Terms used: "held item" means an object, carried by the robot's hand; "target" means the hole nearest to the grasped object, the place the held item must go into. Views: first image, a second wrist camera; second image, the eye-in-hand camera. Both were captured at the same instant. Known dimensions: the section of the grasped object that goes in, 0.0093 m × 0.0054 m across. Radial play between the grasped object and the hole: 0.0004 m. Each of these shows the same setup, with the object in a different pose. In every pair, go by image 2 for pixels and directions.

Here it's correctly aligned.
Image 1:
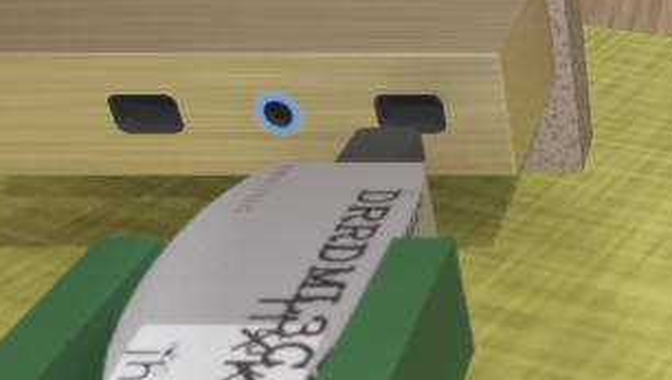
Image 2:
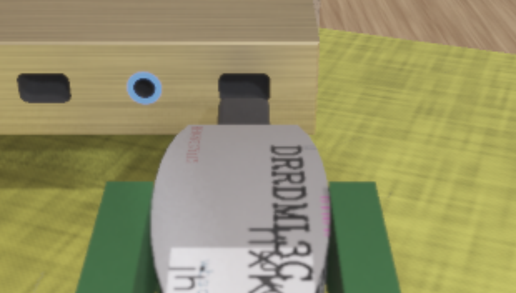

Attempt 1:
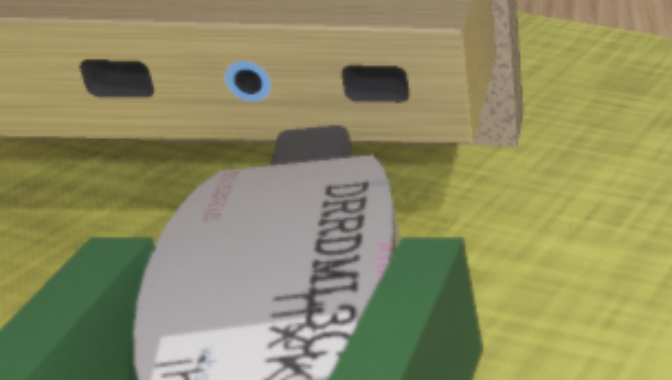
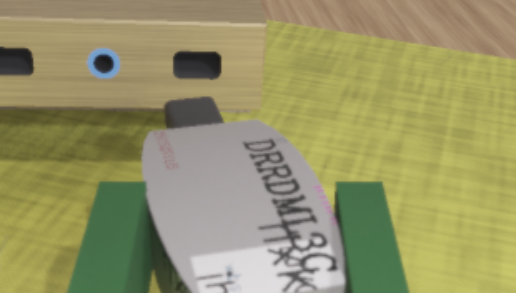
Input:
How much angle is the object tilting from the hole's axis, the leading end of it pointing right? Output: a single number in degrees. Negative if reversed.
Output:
-8.1

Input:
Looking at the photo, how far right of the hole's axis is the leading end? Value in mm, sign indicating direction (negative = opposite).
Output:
-2.4

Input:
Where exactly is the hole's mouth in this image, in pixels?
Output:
(197, 65)

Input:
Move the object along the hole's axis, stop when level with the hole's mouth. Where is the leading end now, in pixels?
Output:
(184, 53)

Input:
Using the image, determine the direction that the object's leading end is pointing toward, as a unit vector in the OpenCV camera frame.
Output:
[-0.24, -0.56, 0.79]

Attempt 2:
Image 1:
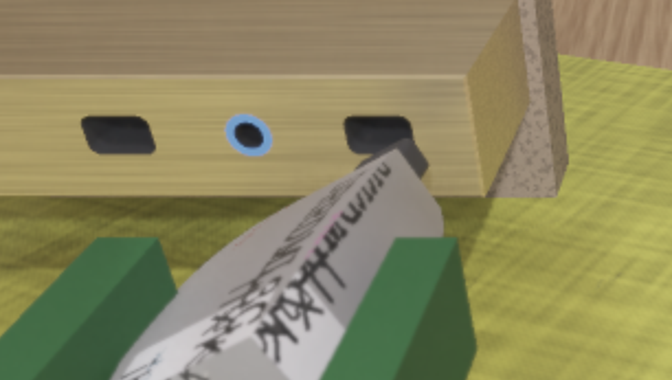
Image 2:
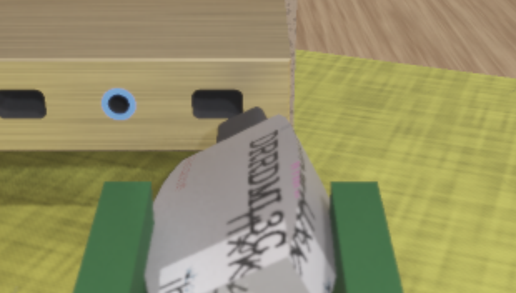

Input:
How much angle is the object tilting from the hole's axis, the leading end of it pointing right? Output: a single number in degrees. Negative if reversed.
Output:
0.2

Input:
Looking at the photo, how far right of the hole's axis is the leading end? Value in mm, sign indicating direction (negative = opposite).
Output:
5.3

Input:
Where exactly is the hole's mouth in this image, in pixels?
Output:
(217, 104)

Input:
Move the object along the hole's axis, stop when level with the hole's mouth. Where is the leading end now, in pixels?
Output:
(244, 103)

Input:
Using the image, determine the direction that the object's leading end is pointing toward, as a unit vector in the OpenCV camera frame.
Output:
[0.00, -0.50, 0.87]

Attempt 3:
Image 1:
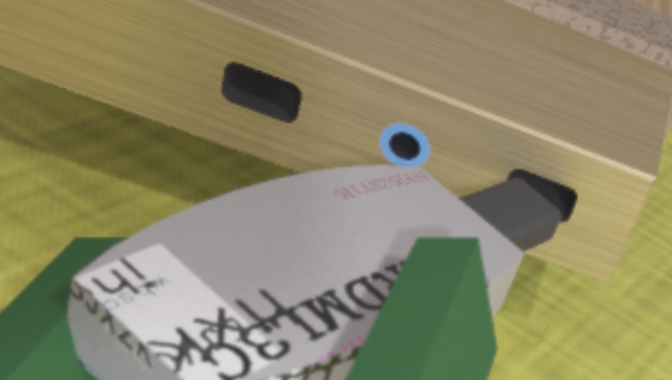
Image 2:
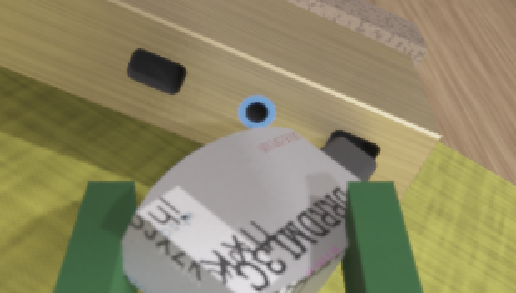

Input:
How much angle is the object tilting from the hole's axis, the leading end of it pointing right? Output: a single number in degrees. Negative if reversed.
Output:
23.9

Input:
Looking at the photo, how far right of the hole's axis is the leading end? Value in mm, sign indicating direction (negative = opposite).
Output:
-0.1

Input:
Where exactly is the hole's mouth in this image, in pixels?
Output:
(351, 150)

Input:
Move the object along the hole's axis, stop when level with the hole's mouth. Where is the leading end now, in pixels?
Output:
(350, 149)

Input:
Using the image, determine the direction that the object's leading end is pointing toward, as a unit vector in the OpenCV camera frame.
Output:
[0.46, -0.33, 0.82]

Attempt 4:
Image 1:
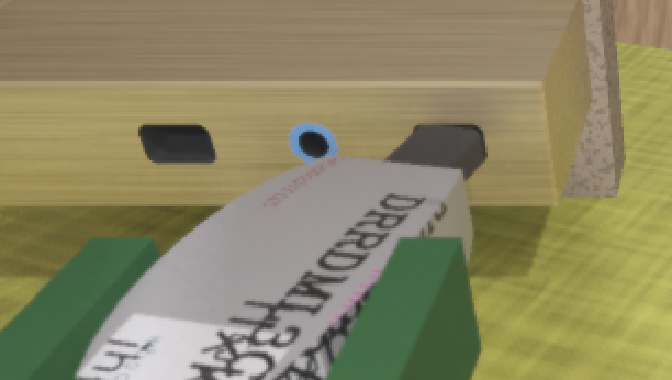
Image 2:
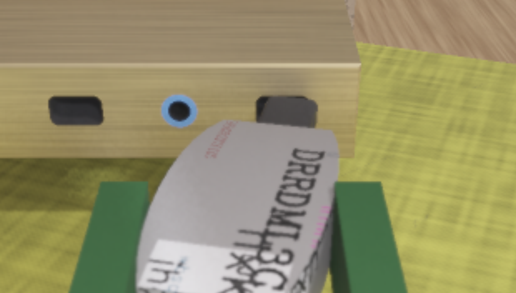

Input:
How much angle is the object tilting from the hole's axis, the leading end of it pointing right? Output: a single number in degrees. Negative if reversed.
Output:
12.4

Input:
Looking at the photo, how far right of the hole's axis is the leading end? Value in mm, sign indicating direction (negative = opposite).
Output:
1.9

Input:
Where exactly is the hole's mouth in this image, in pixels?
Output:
(282, 111)

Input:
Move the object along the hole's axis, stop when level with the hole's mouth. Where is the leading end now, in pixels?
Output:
(291, 100)

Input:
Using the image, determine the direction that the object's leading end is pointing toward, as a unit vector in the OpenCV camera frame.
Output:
[0.21, -0.57, 0.80]

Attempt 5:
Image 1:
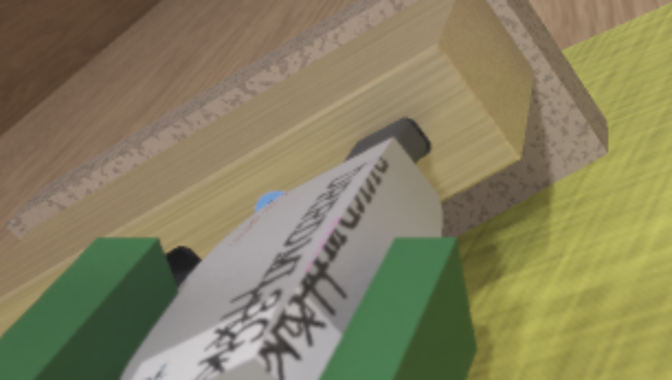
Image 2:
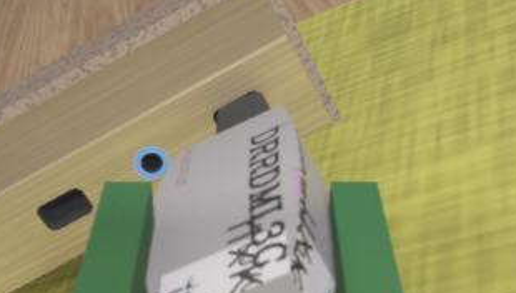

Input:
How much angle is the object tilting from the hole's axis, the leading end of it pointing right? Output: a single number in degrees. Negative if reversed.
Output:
8.0

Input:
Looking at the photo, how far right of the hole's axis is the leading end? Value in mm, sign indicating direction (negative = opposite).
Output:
0.7

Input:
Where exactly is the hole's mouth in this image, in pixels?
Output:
(241, 114)

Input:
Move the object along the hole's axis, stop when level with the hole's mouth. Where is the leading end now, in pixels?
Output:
(243, 107)

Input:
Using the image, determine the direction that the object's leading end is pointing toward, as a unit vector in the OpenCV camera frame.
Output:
[0.00, -0.57, 0.82]
